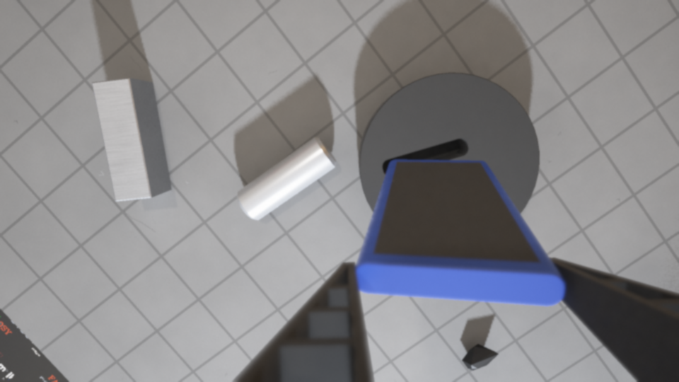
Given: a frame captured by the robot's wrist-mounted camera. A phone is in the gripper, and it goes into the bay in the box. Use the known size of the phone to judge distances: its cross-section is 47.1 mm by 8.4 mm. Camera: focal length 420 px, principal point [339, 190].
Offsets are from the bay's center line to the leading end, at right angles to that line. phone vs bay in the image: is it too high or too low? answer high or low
low

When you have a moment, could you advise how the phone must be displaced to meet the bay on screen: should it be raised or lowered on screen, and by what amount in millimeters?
Raised, 2.4 mm

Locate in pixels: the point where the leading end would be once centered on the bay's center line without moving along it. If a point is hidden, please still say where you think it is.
[436, 163]

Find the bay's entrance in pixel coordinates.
[425, 157]

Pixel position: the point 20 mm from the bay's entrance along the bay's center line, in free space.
[432, 161]

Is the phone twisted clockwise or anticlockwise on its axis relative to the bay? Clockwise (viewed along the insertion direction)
clockwise

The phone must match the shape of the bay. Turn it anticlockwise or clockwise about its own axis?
anticlockwise

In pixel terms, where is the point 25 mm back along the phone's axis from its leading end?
[439, 181]

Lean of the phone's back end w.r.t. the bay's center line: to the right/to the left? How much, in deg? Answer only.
9° left

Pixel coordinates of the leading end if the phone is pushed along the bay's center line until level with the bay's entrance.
[426, 162]

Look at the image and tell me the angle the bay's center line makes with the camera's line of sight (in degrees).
11

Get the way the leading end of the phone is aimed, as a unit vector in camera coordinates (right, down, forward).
[0.18, -0.28, 0.94]

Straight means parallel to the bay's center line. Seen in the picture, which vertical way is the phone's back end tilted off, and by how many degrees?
Down, 7°

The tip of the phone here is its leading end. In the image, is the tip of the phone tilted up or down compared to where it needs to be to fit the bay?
up
